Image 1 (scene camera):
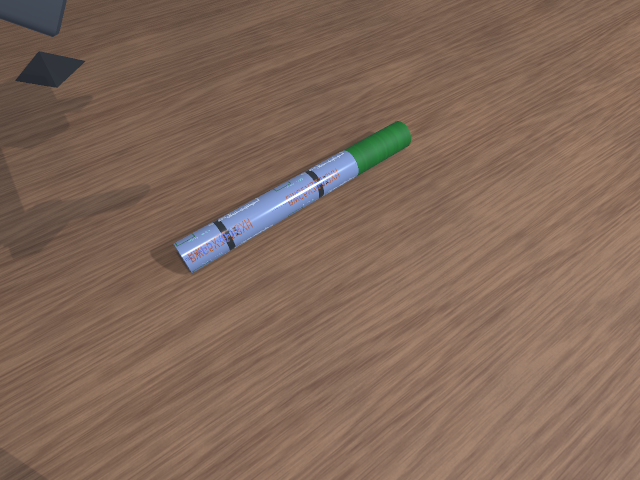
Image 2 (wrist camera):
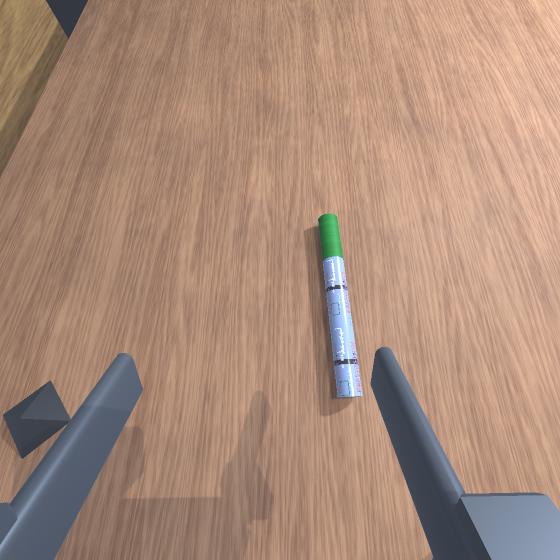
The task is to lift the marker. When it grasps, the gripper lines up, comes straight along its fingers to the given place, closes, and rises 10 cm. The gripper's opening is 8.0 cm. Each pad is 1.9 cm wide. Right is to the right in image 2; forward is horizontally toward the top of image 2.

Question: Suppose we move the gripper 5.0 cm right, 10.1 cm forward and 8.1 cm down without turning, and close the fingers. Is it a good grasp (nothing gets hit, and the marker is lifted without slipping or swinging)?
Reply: No
